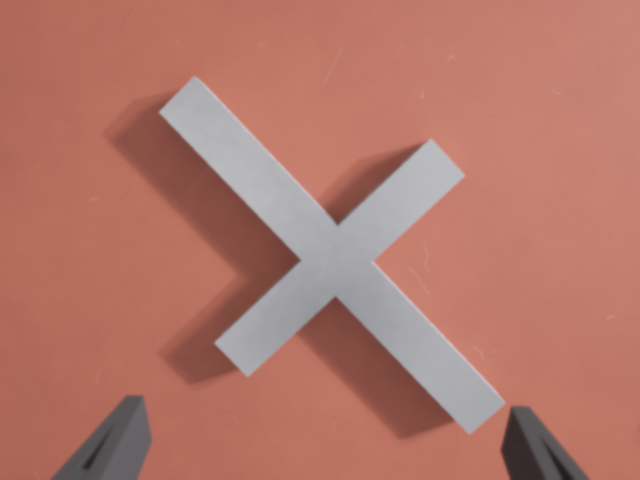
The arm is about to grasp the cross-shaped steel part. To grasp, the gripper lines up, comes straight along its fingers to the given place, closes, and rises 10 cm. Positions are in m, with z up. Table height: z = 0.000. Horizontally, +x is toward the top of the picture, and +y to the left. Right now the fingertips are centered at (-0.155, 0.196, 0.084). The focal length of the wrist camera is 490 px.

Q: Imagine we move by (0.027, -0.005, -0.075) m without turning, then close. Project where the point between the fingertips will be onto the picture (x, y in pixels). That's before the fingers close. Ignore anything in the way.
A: (340, 255)

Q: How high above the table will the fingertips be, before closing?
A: 0.009 m

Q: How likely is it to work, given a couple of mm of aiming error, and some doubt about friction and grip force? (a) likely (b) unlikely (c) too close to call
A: c
